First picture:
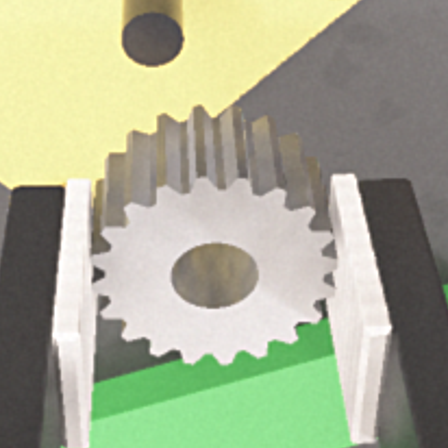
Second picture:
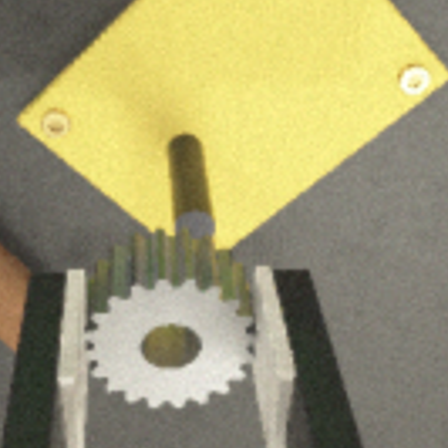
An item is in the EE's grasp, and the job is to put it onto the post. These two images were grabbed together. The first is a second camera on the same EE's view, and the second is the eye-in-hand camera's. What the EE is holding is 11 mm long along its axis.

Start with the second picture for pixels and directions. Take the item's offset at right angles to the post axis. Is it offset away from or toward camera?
Toward

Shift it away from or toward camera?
Away

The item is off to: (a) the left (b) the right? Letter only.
a
